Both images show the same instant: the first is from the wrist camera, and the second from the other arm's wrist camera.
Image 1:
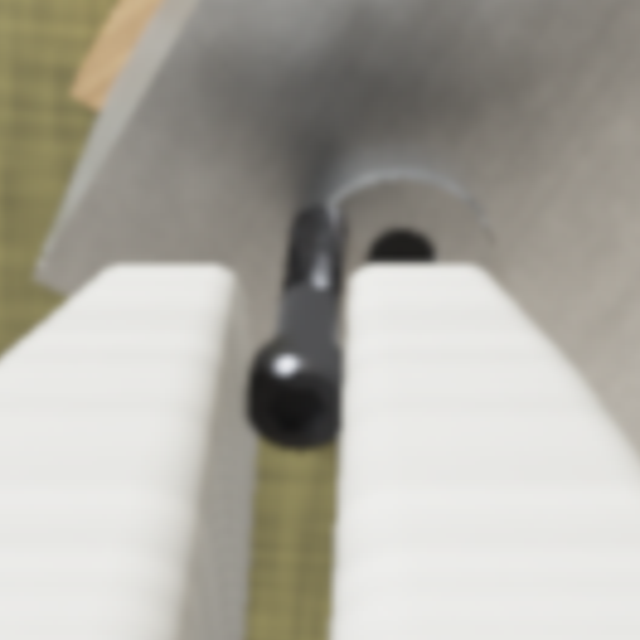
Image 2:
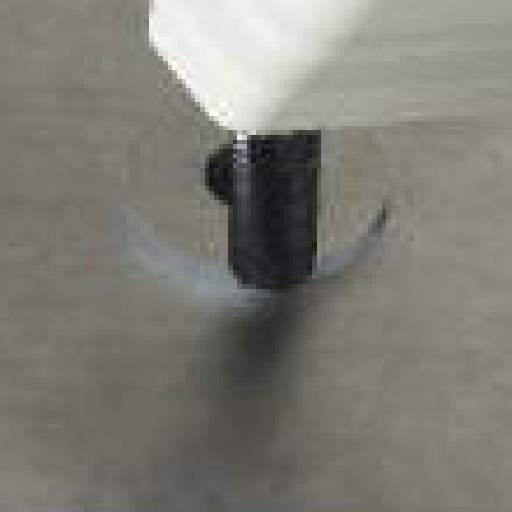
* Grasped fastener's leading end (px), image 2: (271, 265)
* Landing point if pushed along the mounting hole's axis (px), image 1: (319, 228)
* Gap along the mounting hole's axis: 0 mm
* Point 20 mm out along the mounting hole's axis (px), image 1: (398, 429)
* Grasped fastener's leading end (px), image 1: (319, 229)
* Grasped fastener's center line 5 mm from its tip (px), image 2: (274, 185)
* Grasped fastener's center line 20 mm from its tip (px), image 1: (299, 396)
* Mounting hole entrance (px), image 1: (402, 259)

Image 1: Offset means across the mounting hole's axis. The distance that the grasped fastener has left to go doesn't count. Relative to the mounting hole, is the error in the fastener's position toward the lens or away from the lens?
Toward the lens

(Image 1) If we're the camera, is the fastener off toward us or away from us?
toward us
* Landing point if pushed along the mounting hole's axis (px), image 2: (271, 267)
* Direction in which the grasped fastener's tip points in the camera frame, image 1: [0.00, -0.42, 0.91]
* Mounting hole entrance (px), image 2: (255, 175)
